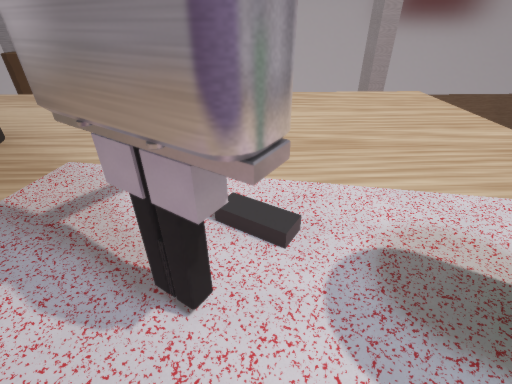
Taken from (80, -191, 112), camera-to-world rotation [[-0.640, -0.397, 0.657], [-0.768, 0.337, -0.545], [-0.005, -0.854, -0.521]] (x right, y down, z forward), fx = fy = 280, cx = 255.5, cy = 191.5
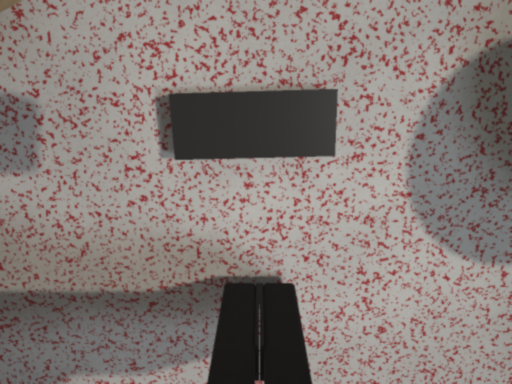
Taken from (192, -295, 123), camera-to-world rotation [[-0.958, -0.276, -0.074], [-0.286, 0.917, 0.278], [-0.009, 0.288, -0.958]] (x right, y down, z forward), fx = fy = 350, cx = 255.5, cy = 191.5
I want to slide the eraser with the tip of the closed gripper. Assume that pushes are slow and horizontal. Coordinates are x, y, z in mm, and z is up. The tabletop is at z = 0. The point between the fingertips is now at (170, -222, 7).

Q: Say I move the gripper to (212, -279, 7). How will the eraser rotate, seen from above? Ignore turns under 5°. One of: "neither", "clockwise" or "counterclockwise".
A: clockwise
